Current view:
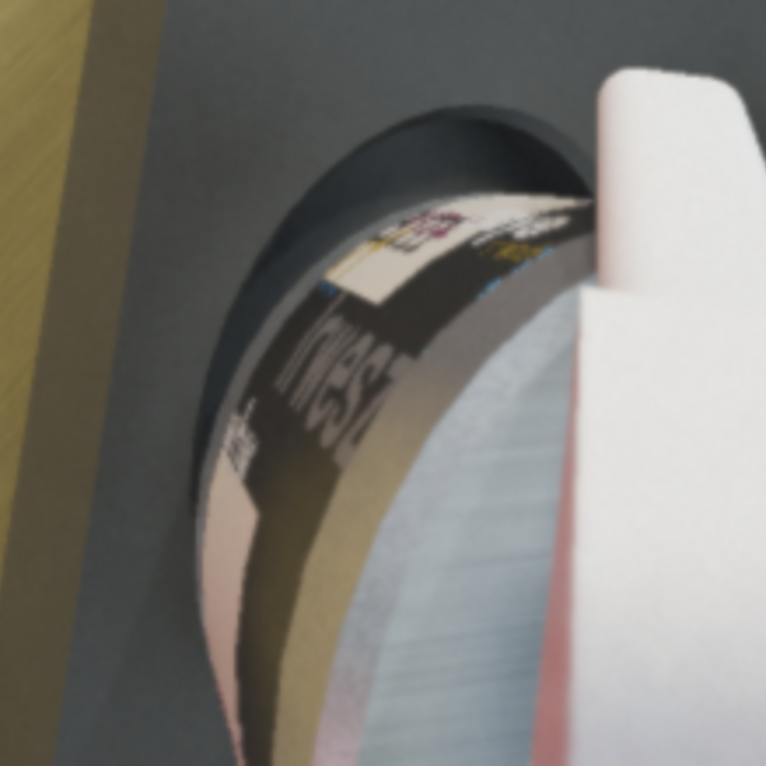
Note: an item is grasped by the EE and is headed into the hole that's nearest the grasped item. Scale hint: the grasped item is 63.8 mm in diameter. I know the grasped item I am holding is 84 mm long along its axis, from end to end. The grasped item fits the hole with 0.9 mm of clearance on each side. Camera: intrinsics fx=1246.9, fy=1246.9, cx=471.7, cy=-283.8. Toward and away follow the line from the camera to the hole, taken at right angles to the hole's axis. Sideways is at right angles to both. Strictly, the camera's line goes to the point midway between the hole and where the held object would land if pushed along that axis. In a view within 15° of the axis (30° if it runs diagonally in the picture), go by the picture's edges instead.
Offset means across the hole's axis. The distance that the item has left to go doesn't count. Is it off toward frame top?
No
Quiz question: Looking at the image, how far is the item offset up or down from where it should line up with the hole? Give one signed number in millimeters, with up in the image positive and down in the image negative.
-7.4 mm
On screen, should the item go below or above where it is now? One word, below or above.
above
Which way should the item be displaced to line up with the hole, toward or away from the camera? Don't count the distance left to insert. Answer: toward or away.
away
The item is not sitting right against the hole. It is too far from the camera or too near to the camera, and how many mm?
Too near to the camera, by 1.2 mm.
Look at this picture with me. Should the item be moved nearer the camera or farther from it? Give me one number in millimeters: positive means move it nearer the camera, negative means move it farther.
-1.2 mm
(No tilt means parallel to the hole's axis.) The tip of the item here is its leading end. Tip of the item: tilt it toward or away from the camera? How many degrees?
Toward, 24°
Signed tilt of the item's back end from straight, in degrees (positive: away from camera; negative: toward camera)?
-24°
